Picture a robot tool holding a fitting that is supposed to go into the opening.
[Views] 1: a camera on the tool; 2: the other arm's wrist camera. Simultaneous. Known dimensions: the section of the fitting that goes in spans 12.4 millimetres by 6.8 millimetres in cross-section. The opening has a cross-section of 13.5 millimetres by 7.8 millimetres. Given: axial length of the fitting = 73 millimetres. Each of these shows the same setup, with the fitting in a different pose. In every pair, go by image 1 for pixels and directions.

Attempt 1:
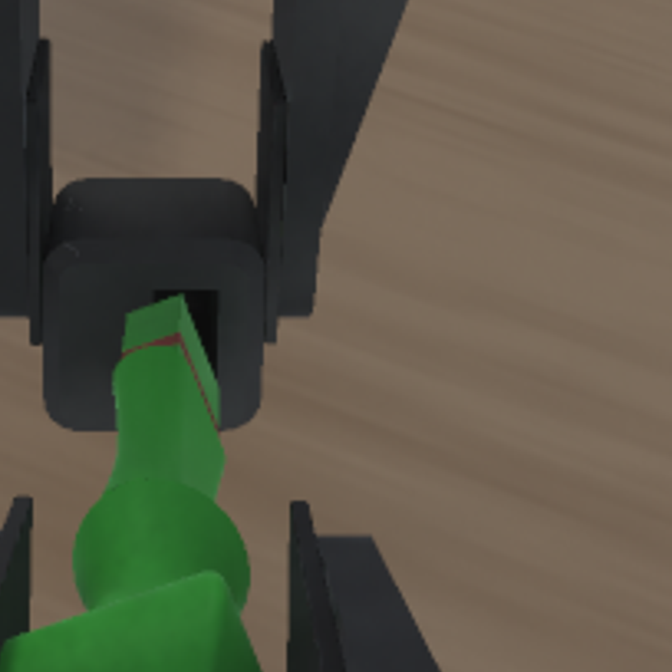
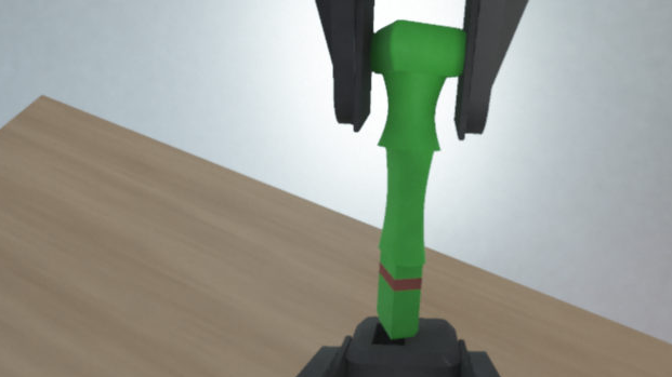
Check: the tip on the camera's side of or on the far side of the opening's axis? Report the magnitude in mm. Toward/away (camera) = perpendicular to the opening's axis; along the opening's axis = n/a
1 mm to the camera's side
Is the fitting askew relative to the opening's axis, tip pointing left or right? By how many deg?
2 degrees right
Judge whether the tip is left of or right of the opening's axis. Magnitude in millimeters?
1 mm left
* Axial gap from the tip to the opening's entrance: 2 mm

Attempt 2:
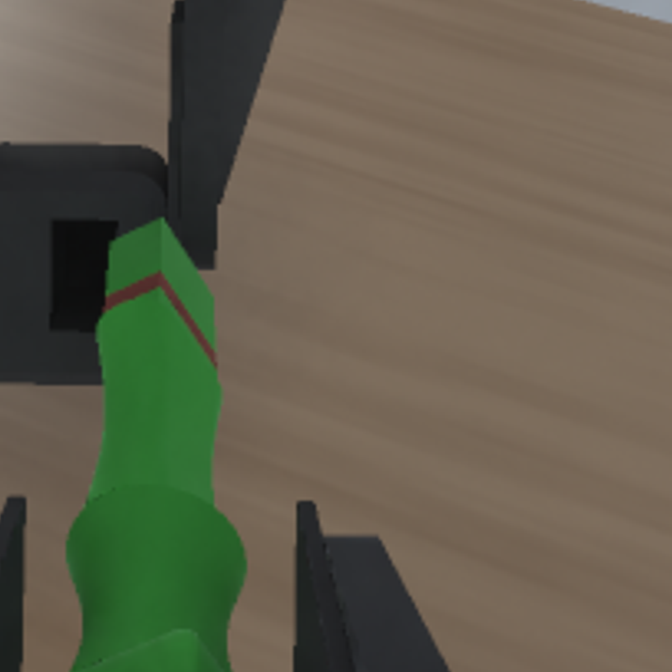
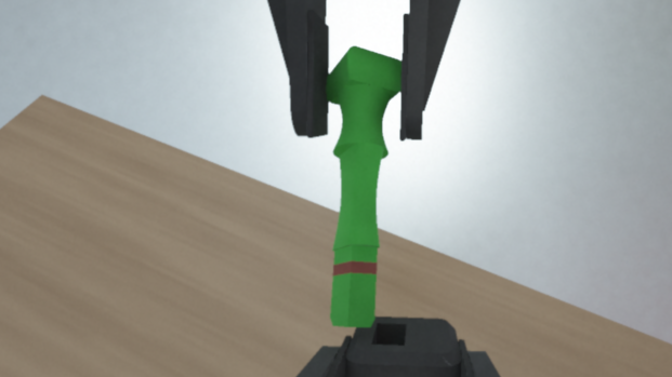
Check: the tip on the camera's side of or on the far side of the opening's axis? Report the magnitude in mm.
4 mm to the camera's side
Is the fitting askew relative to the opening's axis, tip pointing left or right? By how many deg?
5 degrees left
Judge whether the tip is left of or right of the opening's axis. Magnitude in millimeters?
9 mm right
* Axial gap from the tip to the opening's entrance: 2 mm

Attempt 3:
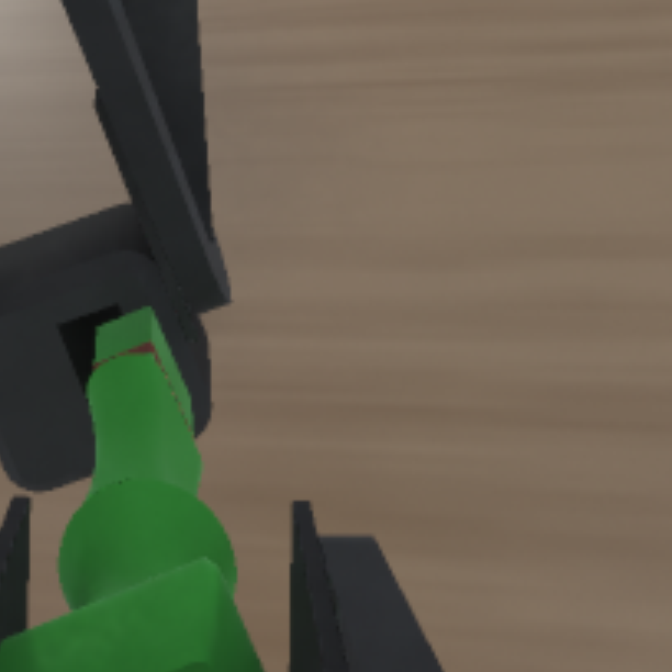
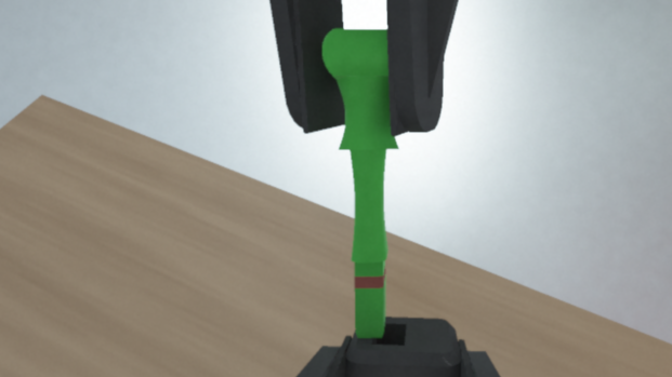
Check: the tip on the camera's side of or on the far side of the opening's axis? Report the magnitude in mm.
2 mm to the camera's side
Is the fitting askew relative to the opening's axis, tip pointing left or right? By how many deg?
2 degrees left
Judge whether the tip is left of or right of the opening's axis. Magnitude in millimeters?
4 mm right
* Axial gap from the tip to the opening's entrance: 1 mm
